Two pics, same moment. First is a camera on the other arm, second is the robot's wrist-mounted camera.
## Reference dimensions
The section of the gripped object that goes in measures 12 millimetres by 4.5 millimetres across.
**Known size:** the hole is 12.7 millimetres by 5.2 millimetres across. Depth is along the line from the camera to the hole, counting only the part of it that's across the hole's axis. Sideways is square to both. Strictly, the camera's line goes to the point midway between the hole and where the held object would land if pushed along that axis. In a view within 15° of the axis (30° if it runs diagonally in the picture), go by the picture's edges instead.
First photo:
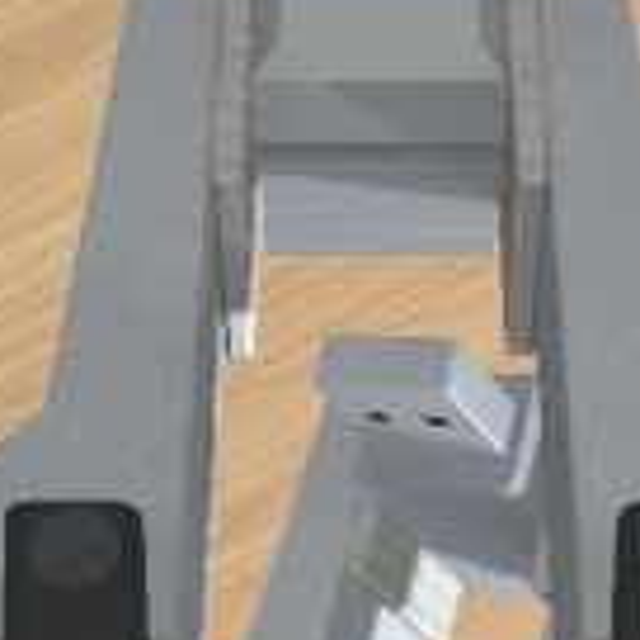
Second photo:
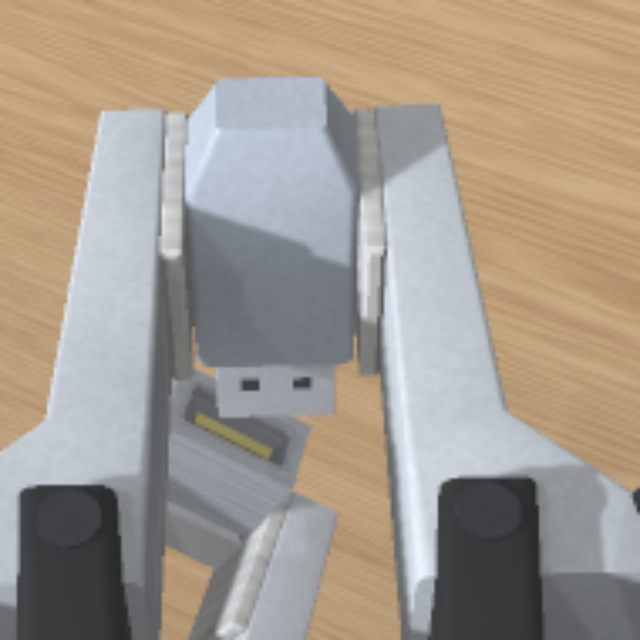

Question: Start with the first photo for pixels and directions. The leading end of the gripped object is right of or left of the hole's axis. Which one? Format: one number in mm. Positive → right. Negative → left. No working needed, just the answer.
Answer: 0.3

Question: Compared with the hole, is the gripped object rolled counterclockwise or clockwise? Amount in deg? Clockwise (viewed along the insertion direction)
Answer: counterclockwise, 15°

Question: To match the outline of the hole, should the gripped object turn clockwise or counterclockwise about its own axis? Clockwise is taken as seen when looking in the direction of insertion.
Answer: clockwise

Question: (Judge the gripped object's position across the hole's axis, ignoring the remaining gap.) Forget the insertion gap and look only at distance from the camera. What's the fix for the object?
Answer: Move it away from the camera.

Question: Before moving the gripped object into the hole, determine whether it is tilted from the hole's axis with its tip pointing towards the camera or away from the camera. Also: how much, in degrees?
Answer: away, 2°

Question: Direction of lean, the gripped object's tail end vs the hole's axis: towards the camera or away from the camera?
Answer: towards

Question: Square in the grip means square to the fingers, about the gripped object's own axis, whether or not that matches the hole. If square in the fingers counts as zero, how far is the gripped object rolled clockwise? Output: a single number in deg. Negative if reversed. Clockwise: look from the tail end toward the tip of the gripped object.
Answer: 0

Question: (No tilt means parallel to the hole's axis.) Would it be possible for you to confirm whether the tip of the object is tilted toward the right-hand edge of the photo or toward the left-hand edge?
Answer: It is tilted toward the left-hand edge.

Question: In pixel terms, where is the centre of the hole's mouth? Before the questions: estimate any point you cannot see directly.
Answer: [379, 203]

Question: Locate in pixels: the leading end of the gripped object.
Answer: [383, 360]

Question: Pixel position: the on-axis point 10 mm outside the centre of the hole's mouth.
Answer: [379, 271]

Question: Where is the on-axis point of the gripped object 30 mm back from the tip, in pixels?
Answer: [528, 516]

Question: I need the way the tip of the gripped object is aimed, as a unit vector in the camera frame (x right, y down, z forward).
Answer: [-0.42, -0.54, -0.73]

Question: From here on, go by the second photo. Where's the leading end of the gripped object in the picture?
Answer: [276, 400]

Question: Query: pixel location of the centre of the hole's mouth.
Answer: [238, 425]

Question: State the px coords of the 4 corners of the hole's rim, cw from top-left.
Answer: [195, 383], [293, 432], [282, 468], [182, 419]

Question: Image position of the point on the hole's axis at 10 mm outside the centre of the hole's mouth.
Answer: [274, 382]

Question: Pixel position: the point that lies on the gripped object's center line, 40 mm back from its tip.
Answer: [271, 120]

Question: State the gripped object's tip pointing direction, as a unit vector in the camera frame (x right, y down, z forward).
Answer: [0.01, 0.71, 0.70]

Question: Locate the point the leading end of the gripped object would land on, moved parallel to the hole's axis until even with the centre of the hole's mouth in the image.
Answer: [223, 462]

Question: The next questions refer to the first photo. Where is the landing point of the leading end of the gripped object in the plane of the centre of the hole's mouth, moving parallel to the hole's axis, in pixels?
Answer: [384, 267]
